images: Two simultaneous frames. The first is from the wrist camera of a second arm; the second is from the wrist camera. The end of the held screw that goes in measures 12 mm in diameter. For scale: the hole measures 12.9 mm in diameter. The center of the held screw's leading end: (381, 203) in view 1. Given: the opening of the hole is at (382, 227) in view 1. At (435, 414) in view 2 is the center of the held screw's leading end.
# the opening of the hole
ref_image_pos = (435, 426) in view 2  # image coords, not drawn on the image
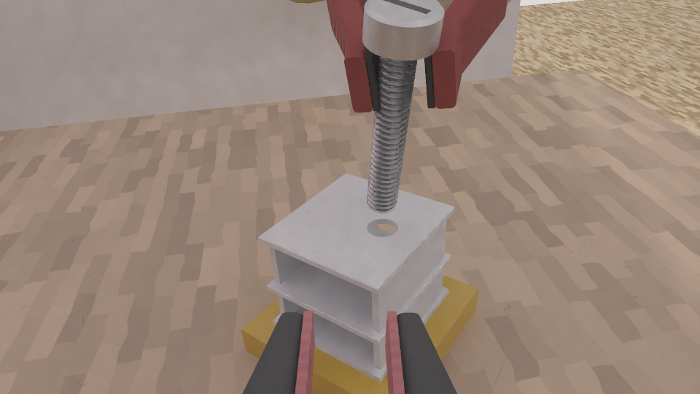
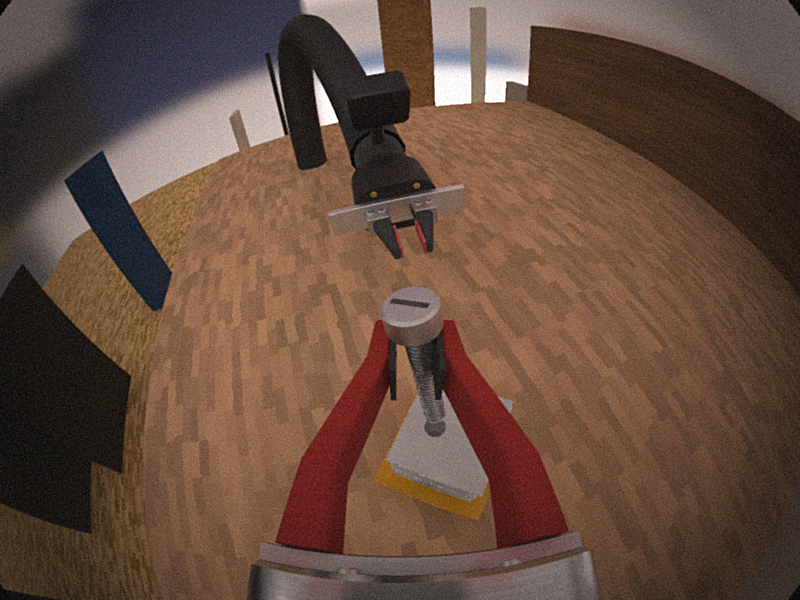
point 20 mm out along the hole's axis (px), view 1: (381, 186)
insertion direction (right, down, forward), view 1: [0.05, 0.84, 0.54]
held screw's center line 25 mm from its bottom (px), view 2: (429, 389)
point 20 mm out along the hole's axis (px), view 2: (436, 416)
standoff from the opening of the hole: 13.8 mm
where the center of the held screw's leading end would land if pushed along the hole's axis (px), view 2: (434, 422)
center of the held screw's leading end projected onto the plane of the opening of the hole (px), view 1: (382, 231)
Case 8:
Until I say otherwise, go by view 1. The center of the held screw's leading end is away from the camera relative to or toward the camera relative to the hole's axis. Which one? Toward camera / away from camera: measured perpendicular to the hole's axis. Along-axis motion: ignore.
toward
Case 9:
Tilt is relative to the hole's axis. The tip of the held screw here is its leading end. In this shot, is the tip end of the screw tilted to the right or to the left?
It's tilted to the left.
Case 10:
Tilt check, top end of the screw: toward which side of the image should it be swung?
Left
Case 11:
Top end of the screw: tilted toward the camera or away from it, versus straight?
Toward
